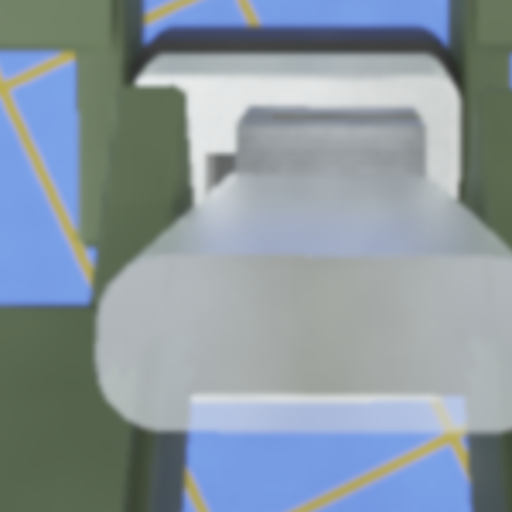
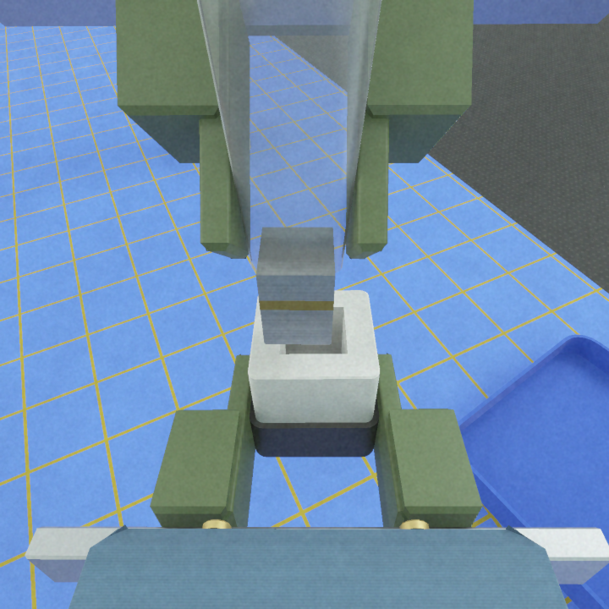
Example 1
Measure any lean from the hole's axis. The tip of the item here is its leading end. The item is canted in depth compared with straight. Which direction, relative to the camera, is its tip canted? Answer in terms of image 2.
Away from the camera
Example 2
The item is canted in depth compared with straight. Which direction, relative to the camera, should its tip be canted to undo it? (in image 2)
Toward the camera
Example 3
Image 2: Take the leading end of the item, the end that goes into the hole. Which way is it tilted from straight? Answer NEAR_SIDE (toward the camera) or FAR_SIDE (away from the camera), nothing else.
FAR_SIDE
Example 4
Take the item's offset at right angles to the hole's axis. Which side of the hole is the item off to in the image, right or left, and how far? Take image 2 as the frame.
Left, 3.3 mm
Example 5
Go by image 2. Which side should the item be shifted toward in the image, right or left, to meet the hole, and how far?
Right, 3.3 mm
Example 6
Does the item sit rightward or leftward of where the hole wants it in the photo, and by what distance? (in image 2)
Leftward, 3.3 mm
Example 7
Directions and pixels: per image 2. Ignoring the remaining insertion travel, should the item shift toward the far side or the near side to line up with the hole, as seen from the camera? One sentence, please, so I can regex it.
It should shift toward the far side.
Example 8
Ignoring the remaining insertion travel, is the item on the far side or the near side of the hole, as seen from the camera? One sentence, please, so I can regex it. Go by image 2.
It is on the near side.
